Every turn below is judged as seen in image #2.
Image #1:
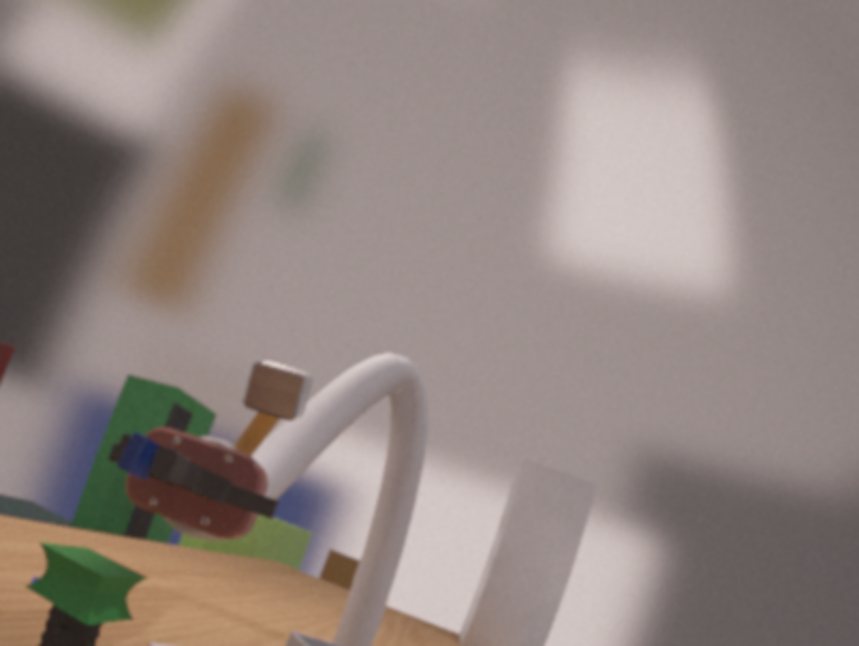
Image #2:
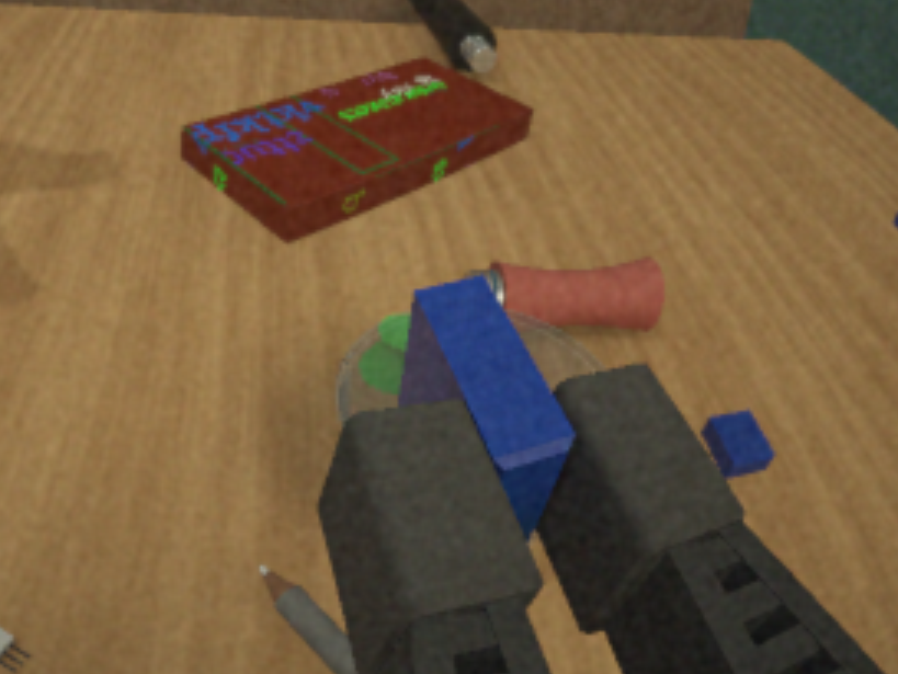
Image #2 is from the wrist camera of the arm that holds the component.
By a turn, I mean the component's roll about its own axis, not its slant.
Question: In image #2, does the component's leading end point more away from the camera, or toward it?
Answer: away
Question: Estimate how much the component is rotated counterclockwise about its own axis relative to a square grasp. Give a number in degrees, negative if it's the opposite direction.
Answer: 8
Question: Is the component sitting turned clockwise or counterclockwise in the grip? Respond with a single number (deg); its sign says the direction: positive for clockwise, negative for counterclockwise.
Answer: -8
